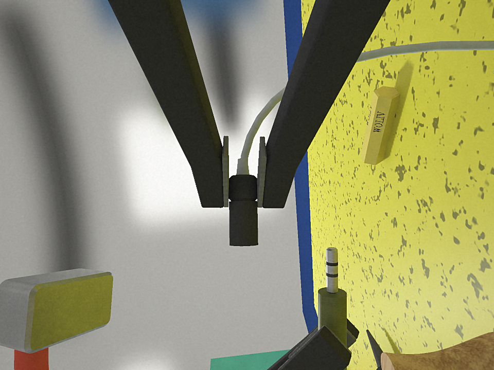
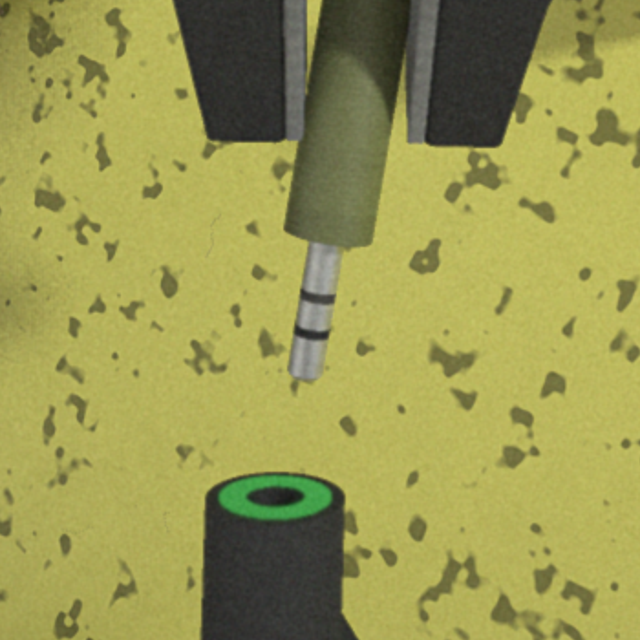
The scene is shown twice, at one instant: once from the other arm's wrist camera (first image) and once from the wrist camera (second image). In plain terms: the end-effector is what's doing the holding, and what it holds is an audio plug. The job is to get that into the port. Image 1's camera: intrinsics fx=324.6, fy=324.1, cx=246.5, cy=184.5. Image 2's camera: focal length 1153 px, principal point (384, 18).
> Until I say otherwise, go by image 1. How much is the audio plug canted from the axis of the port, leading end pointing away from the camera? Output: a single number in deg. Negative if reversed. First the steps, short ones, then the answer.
Leading end at (332, 248)
20 mm back along its center line: (332, 311)
If it were straight, that would be at (334, 314)
The difference has a component of 3.3 px farther from the camera
At about 1.08 px/mm, that's 3.3 / 1.08 = 3.1 mm
Its back end leans asin(3.1 / 20) = 9° that way, so its leading end points closer to the camera
Answer: -9

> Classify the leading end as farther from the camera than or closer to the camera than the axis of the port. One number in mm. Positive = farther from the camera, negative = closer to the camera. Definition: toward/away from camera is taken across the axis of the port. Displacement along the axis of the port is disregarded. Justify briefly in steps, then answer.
Image 1: leading end at (332, 248), port at (243, 244)
Image 2: leading end at (303, 377), port at (275, 496)
Let g be the gap along the axis, d the offset away from image 1's camera, and s the offset to the right in image 1
s ≈ 28.6 mm
In image 1 it looks 1.4 mm out along the axis: 1.0 g - 0.09 d + 0.01 s = 1.4
In image 2 it looks 2.4 mm across the axis (right is positive): 0.94 d + 0.35 s = 2.4
Solving: g = 0.4 mm, d = -8.1 mm
Answer: -8.1

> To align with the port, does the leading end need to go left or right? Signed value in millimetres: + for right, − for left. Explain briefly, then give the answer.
Leading end at (332, 248), port at (243, 244)
Gap along the axis ≈ 0.3 mm
Pushed straight in, it lands at (332, 246)
Its miss has a component of 87.9 px right
Scale that way ≈ 3.08 px/mm
Offset = 87.9 / 3.08 = 28.5 mm
Answer: -28.5
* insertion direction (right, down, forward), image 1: [-0.01, -1.00, 0.10]
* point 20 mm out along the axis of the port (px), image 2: (283, 212)
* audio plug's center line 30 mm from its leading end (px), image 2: (355, 71)
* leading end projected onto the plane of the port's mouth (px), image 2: (303, 381)

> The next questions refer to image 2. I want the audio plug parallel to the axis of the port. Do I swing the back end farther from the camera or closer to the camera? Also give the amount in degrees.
farther, 4°

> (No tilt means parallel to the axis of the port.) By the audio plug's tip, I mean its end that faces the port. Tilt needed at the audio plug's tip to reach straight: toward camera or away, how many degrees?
Toward, 4°
